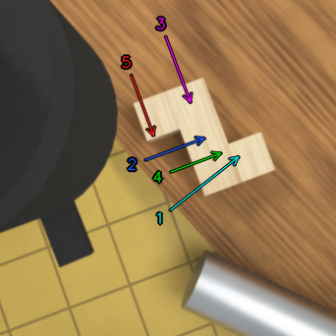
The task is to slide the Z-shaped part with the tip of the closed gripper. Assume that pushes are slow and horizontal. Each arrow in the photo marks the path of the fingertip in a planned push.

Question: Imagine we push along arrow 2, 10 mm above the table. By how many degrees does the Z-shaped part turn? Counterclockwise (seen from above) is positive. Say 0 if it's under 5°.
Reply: 0
